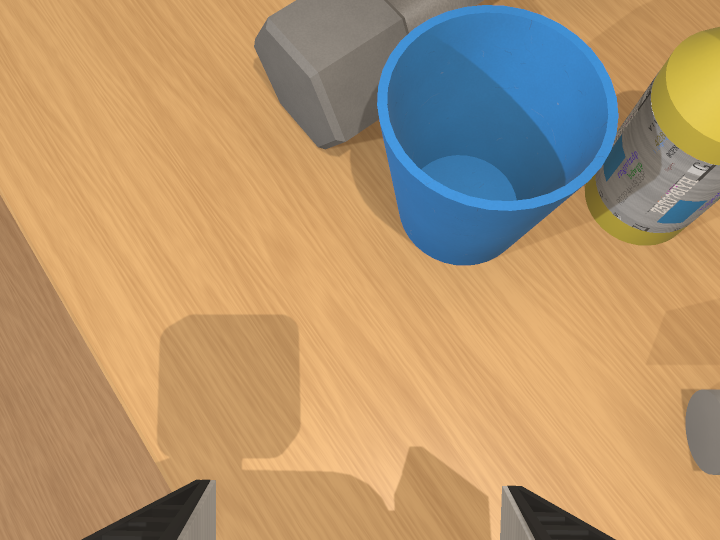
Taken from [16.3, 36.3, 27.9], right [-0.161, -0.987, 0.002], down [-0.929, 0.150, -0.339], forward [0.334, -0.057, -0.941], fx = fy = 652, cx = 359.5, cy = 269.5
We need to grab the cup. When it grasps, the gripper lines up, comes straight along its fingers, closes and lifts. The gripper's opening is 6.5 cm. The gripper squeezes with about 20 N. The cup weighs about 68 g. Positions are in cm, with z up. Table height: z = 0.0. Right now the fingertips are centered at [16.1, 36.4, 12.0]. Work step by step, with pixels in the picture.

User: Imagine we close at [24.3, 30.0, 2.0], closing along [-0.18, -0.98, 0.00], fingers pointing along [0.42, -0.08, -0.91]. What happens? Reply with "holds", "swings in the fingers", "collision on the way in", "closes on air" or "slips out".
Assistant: Open fingertips: [398, 277] and [553, 280]
Their height above the table: 2.0 cm
Way in: clear.
Between the pads: nothing. They close 0.3 cm to the side of it.
Answer: closes on air
